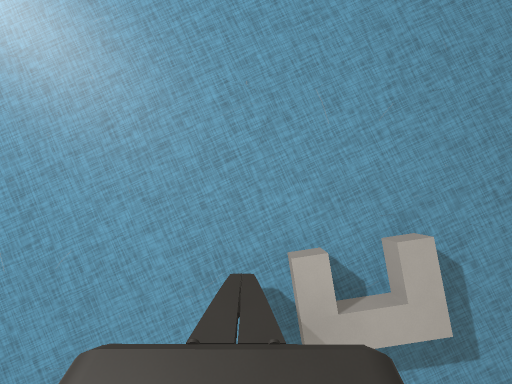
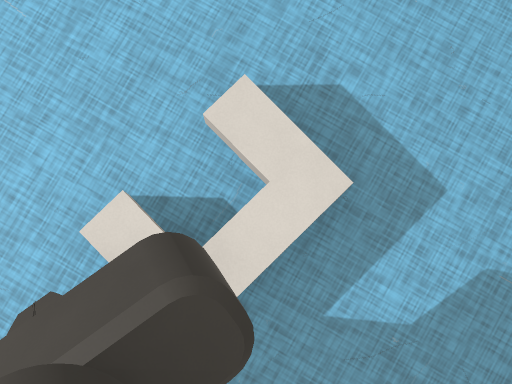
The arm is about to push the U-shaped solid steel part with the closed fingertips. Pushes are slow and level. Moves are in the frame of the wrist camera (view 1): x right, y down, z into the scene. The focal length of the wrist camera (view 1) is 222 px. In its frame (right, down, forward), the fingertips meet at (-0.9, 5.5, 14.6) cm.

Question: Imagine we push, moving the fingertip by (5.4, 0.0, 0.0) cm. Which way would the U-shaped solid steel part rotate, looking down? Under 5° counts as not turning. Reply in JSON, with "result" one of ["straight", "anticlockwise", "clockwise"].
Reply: {"result": "clockwise"}
